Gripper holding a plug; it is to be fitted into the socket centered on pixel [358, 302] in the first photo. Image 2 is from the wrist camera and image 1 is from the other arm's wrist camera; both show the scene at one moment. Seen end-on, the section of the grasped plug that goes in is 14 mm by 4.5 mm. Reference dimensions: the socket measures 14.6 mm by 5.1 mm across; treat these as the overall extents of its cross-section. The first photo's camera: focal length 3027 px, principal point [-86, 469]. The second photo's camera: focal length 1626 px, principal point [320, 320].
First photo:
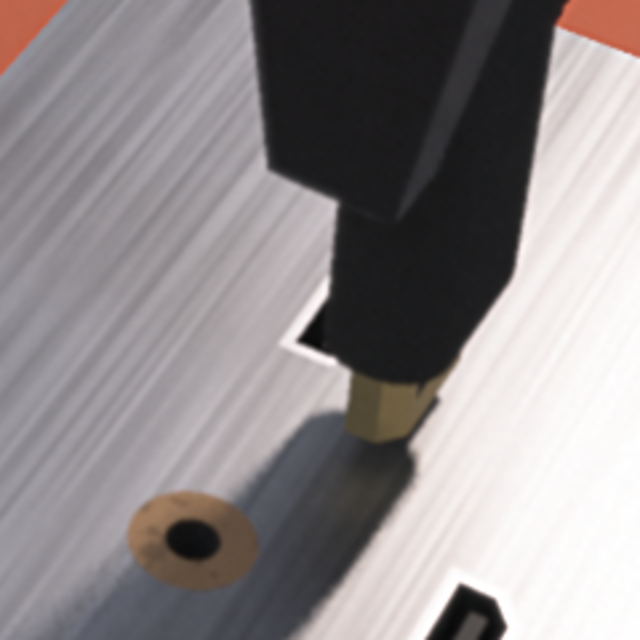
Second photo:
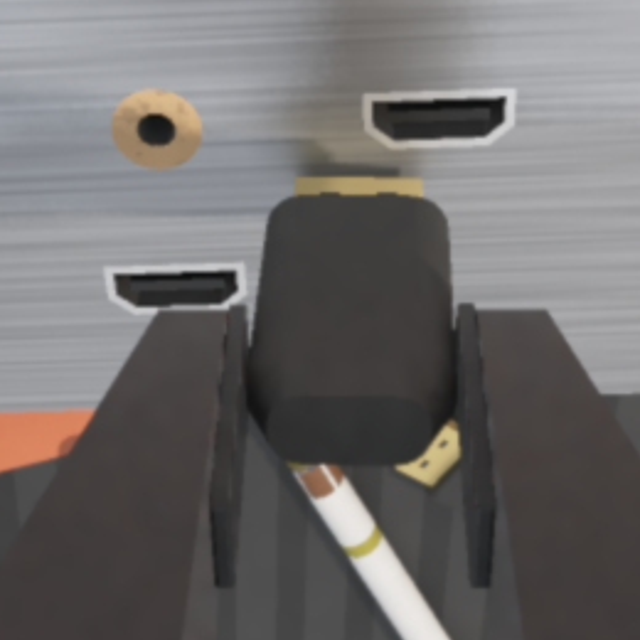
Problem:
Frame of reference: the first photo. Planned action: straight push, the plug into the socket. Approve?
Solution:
Not yet. Tilt the plug's back end 5° right, pivoting on its tip. Twist it 2° counterclockwise, as seen from its back end. Shift the plug 5.5 mm left and 10.8 mm away from the camera. Then slide it straight in.
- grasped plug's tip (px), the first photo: [408, 389]
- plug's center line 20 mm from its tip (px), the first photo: [434, 198]
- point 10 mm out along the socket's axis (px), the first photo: [379, 212]
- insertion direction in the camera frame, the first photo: [-0.06, 0.68, 0.73]
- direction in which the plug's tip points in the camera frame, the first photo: [0.02, 0.69, 0.72]
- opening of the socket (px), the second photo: [439, 119]
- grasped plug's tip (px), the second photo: [359, 194]
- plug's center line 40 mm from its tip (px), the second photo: [350, 402]
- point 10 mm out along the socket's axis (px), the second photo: [443, 166]
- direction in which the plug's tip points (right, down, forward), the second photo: [0.04, -0.53, 0.84]
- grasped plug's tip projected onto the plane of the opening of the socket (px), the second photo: [358, 184]
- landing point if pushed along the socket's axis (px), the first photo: [404, 407]
